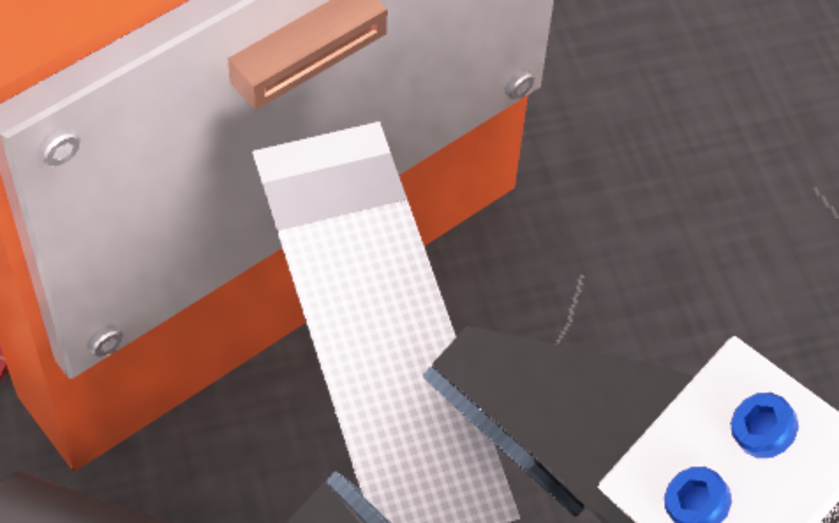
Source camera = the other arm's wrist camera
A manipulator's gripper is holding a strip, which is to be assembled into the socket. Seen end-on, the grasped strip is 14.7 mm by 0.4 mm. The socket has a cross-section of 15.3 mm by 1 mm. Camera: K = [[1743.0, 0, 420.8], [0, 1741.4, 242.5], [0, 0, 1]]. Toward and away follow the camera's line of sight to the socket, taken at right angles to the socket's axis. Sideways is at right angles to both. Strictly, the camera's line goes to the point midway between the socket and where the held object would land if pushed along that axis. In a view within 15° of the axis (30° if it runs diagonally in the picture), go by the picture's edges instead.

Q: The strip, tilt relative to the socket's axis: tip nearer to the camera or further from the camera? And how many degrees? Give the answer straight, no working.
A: 1° nearer
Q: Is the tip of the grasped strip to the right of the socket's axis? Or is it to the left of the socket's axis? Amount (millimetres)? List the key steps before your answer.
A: Tip at (316, 137), socket at (321, 59)
Gap along the axis ≈ 8.0 mm
Pushed straight in, it lands at (273, 91)
Its miss has a component of 56.7 px to the left
Scale that way ≈ 8.83 px/mm
Offset = 56.7 / 8.83 = 6.4 mm
Answer: 6.4 mm left
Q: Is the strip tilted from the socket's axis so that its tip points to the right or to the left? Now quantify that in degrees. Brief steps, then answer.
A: Tip at (316, 137)
30 mm back along its center line: (399, 382)
If it were straight, that would be at (488, 323)
The difference has a component of 105.7 px to the left
At about 9.59 px/mm, that's 105.7 / 9.59 = 11.0 mm
Its back end leans asin(11.0 / 30) = 22° that way, so its tip points to the right
Answer: 22° right
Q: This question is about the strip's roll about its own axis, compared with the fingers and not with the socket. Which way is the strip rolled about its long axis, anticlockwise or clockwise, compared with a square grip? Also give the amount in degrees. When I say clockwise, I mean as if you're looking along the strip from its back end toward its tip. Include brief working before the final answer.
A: Across its tip, its midline runs from (254, 151) to (377, 123)
Square in the fingers, that would run from (257, 161) to (375, 112)
So it's rolled about 22° clockwise
Answer: 22° clockwise
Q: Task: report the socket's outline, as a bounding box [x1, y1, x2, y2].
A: [266, 25, 375, 94]
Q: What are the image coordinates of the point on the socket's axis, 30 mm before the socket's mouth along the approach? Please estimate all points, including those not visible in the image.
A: (489, 236)
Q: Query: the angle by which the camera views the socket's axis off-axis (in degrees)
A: 59
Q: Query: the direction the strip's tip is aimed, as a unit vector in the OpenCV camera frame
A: [-0.31, -0.88, 0.36]
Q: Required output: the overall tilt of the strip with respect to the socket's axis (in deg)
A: 22
